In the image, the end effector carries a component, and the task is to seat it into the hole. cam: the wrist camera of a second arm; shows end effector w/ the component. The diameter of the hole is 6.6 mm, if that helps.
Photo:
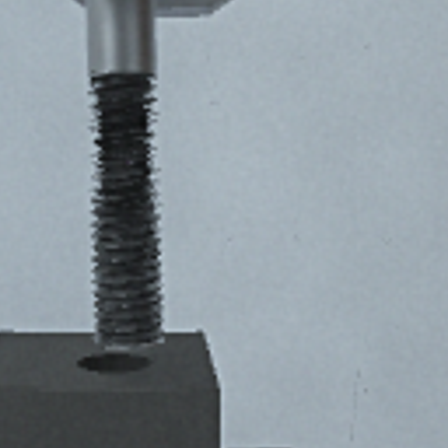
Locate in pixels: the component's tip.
(129, 342)
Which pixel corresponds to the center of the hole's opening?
(114, 362)
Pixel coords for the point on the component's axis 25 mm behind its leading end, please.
(121, 42)
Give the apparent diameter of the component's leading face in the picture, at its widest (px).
70 px
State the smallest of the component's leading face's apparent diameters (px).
16 px
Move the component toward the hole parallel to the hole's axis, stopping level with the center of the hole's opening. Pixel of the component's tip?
(129, 375)
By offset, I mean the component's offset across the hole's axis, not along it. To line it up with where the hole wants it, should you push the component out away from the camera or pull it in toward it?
Push out
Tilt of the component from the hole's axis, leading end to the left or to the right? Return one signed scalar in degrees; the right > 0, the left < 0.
1
